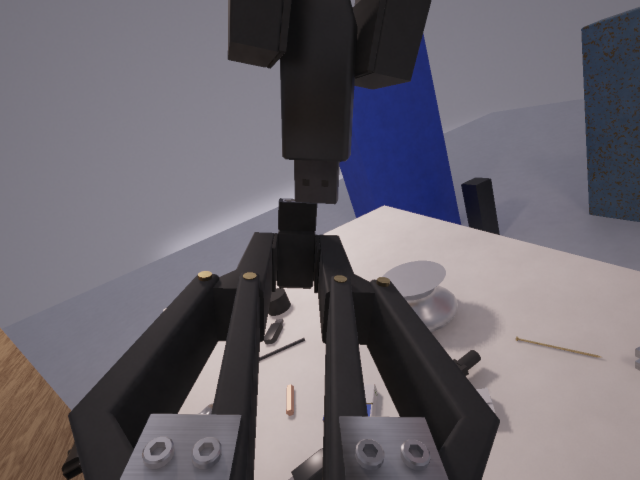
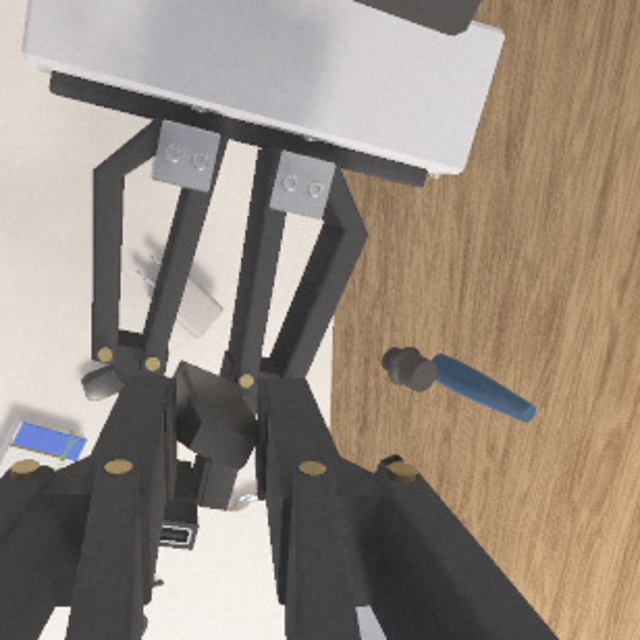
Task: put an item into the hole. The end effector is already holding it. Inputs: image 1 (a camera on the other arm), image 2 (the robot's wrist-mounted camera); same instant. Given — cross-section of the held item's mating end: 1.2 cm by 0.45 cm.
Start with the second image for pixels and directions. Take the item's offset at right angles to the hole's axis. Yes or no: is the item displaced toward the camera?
Yes
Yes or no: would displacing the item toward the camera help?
No
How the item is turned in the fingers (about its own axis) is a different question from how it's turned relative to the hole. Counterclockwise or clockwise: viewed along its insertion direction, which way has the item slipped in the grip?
It has slipped clockwise in the grip.
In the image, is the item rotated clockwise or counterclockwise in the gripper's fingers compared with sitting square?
clockwise
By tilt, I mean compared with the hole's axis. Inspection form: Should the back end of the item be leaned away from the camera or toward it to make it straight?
The back end should be leaned 4° away from the camera.
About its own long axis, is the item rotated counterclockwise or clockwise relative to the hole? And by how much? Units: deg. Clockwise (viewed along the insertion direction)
clockwise, 13 degrees
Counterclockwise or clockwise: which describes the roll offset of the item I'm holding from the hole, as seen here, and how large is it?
Clockwise, 13°.
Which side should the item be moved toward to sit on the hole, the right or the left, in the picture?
left
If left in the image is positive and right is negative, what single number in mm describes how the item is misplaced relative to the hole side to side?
-12 mm
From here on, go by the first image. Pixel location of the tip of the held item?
(316,201)
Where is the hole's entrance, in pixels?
(298,200)
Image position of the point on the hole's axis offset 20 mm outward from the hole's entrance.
(299,156)
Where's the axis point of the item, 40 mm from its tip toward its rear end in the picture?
(318,37)
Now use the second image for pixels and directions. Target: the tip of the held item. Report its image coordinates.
(196,374)
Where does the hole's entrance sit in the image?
(169,534)
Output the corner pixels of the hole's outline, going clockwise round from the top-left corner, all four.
(152,525), (189,530), (186,543), (149,538)
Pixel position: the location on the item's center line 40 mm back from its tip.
(217,430)
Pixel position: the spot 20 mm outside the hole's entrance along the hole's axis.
(171,573)
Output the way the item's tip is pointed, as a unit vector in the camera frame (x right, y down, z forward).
[-0.18, -0.34, 0.92]
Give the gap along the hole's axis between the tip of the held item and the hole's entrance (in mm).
11 mm
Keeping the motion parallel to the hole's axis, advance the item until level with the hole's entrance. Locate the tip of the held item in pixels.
(194,359)
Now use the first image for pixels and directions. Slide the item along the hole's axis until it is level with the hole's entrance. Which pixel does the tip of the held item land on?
(314,238)
